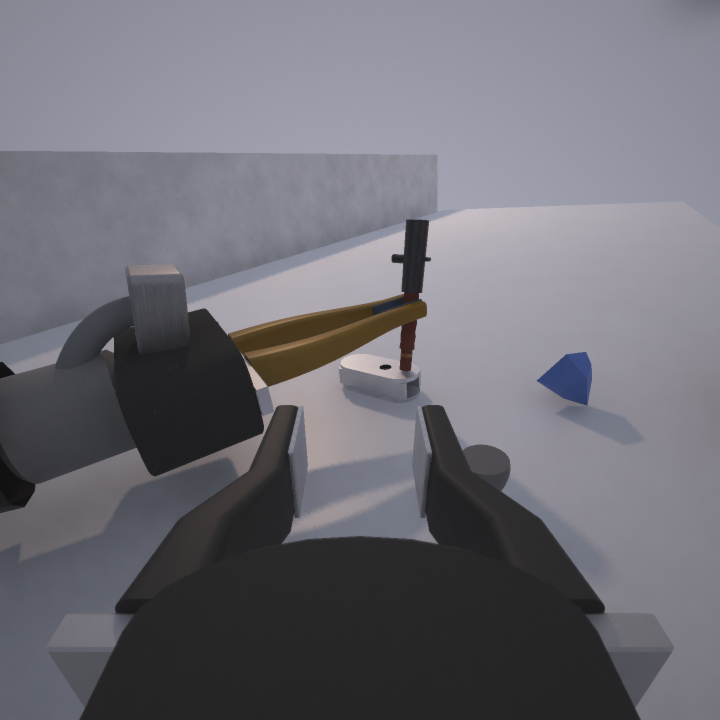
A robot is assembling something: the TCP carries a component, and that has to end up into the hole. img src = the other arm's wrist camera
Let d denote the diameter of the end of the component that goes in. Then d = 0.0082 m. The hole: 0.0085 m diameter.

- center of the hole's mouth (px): [385, 367]
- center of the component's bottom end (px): [405, 369]
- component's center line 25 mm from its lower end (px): [408, 335]
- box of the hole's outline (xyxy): [379, 364, 391, 369]
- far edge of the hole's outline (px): [385, 364]
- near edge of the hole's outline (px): [385, 369]
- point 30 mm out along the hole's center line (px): [383, 328]
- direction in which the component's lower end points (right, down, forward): [-0.05, 0.96, 0.27]
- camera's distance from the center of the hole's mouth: 29.9 cm
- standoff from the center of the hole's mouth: 1 mm
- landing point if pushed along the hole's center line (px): [405, 371]
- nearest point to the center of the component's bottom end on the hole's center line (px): [385, 365]
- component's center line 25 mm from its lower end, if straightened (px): [404, 336]
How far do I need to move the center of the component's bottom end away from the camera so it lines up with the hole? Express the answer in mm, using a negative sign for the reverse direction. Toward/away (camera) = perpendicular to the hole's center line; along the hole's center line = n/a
+8
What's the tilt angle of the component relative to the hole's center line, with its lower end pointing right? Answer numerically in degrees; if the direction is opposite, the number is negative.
-7
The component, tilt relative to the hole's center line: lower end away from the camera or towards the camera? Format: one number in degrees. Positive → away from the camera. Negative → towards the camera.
-9
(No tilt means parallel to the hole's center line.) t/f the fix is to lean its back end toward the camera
true
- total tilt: 11°
